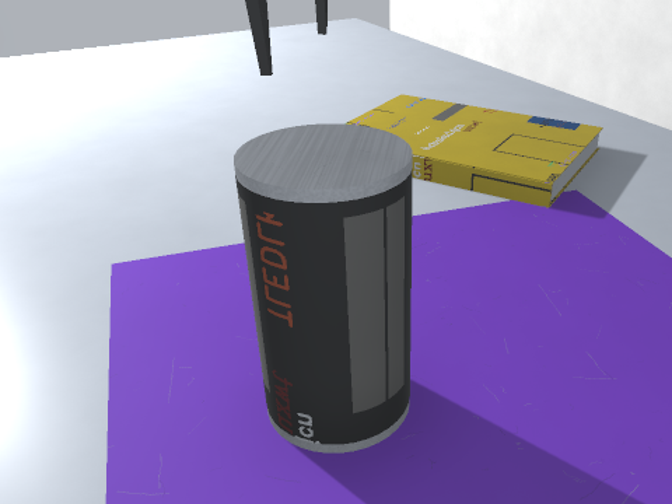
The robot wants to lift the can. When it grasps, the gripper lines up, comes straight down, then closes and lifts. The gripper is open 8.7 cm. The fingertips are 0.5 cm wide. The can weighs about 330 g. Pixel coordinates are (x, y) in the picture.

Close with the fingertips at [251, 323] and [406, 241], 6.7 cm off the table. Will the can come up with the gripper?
Yes.
